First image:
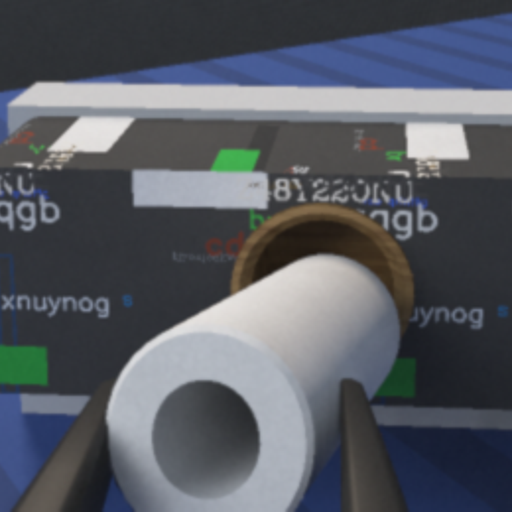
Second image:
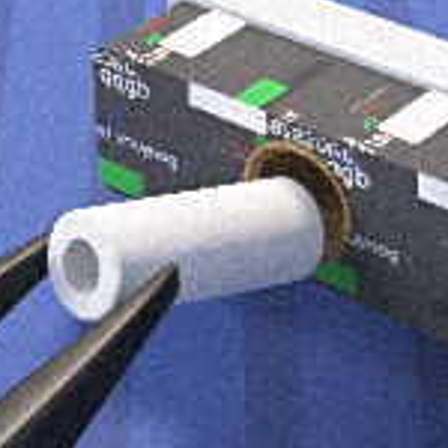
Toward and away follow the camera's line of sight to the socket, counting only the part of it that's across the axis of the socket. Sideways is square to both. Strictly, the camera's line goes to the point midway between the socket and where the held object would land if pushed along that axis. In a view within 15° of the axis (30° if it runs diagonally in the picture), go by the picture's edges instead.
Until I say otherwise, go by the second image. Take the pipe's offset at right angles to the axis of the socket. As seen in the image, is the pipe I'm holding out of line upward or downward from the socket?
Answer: downward

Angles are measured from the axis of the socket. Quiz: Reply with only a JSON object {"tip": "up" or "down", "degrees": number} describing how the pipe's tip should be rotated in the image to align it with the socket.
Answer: {"tip": "up", "degrees": 18}
